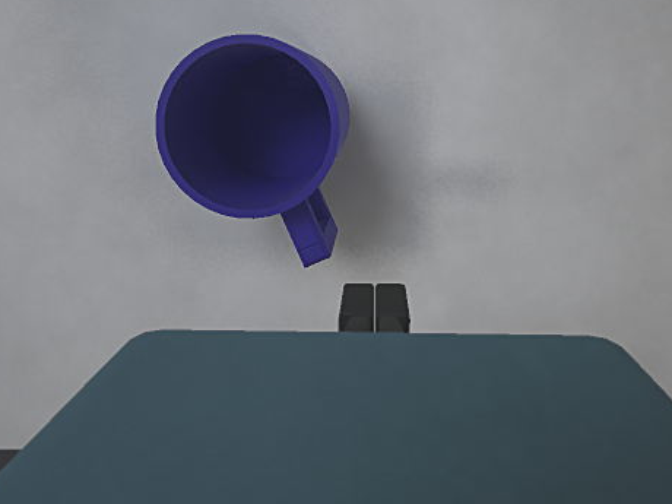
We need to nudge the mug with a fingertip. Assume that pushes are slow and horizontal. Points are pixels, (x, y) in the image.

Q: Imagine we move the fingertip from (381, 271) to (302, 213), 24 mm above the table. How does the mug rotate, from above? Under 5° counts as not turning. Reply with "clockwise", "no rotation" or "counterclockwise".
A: clockwise
